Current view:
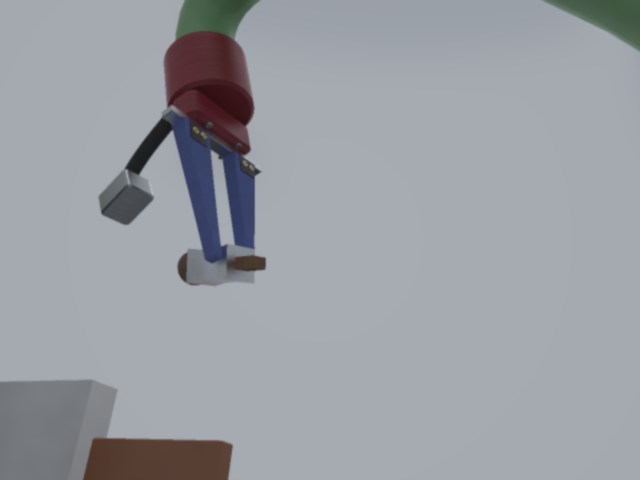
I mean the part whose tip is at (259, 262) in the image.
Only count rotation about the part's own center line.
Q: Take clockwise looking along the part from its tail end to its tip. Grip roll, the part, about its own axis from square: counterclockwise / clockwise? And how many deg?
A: clockwise, 12 degrees

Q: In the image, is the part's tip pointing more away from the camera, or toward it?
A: toward
